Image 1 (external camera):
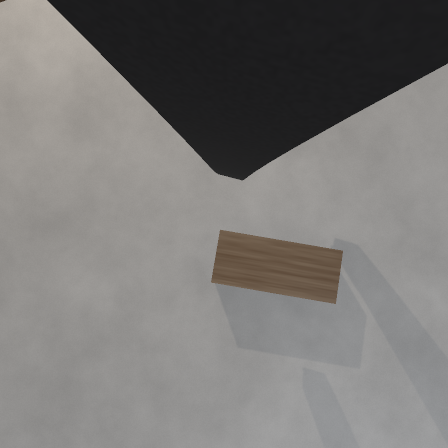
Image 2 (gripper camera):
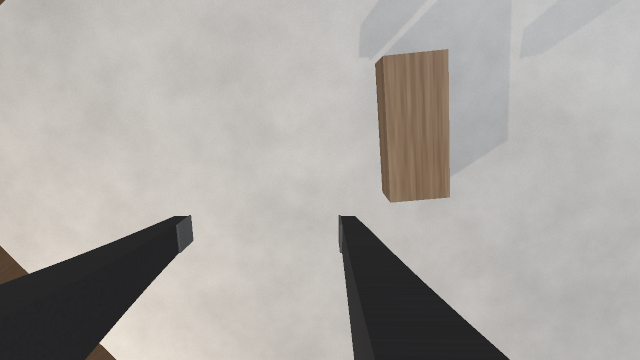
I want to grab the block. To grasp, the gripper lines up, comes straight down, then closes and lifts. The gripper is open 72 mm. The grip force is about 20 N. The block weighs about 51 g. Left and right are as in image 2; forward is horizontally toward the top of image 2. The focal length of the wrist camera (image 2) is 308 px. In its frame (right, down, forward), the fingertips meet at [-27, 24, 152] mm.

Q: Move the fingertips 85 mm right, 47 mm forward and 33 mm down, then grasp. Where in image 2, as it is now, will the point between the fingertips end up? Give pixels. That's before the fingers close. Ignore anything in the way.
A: [424, 128]

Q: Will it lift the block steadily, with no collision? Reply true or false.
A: false
